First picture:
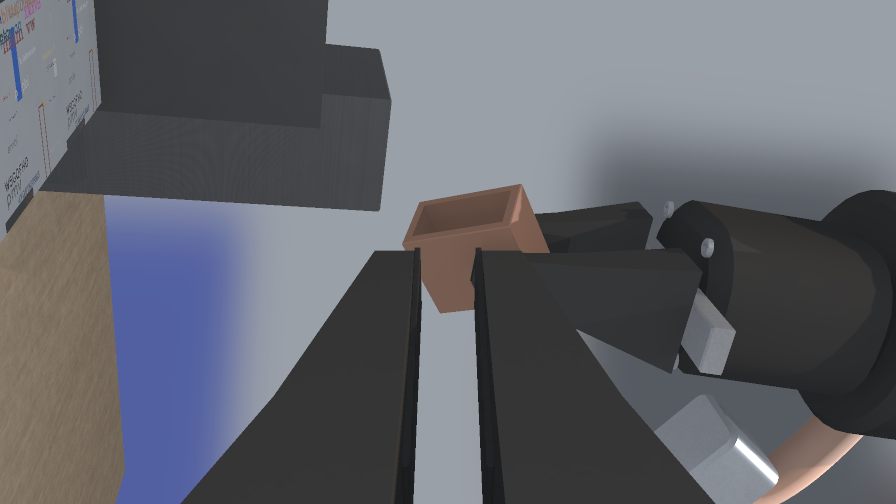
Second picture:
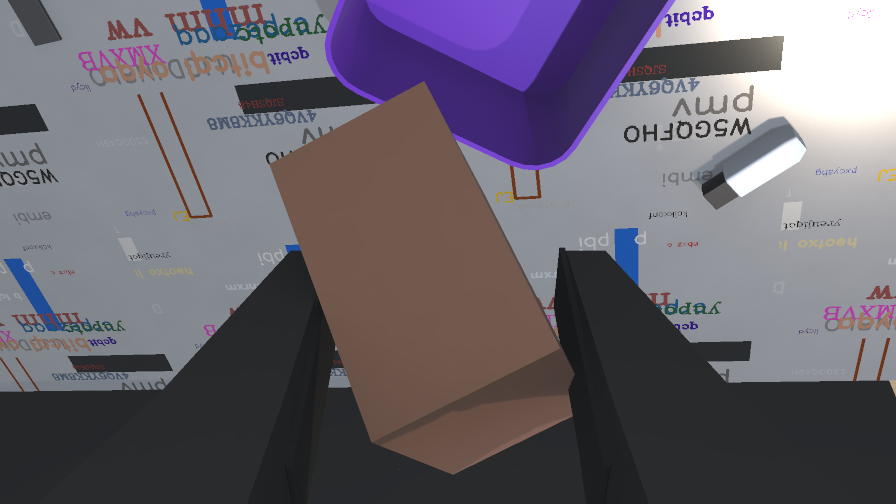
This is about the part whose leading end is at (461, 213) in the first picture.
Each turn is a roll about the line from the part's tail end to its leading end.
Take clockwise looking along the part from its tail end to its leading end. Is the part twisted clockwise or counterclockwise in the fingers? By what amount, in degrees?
counterclockwise, 23°
